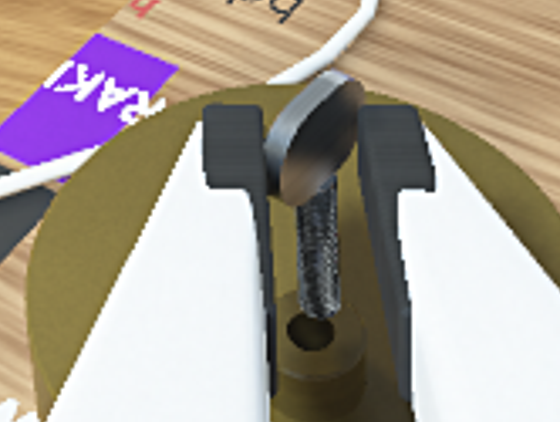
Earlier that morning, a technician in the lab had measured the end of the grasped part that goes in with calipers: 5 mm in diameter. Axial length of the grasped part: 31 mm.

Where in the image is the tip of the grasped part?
(319, 303)
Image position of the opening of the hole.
(310, 331)
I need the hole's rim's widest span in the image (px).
49 px
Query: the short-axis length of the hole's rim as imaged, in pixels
39 px
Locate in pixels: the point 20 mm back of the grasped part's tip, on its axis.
(314, 173)
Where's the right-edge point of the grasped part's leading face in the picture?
(340, 304)
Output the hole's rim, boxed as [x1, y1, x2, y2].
[286, 311, 335, 351]
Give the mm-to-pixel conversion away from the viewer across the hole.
6.9
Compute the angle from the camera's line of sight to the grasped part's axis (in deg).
43 degrees
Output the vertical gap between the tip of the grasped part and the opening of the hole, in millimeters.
4.0 mm
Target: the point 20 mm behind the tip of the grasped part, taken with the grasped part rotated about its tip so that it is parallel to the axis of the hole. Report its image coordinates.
(318, 175)
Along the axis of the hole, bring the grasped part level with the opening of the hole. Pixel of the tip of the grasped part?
(319, 328)
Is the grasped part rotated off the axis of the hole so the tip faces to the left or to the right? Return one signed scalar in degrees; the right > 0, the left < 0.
+1
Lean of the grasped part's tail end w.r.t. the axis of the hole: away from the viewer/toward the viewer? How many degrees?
Away, 1 degree
